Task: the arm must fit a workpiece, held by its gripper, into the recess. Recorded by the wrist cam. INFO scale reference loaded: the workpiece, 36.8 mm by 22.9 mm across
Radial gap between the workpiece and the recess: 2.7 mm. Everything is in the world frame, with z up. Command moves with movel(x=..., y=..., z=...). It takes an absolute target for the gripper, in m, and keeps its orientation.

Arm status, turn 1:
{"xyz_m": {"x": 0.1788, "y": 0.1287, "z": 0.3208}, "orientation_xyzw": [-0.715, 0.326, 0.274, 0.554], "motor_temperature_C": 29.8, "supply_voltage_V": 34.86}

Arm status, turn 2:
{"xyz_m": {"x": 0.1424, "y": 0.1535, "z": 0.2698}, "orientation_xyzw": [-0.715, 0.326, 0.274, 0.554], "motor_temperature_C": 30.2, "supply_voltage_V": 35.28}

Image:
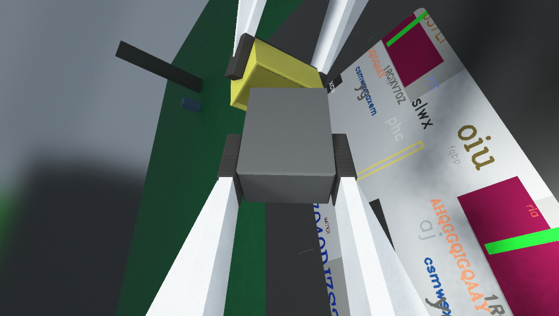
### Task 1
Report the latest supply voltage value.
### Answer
35.28 V

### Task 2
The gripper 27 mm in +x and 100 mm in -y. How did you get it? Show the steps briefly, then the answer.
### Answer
Now at {"x": 0.1424, "y": 0.1535, "z": 0.2698}
Move by {"x": 0.0270, "y": -0.1000, "z": 0.0000}
x: 0.1424 + 0.0270 = 0.1694
y: 0.1535 - 0.1000 = 0.0535
z: 0.2698 + 0.0000 = 0.2698
Final answer: movel(x=0.1694, y=0.0535, z=0.2698)

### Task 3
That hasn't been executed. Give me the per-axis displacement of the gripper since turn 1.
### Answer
{"x": -0.0364, "y": 0.0248, "z": -0.0510}
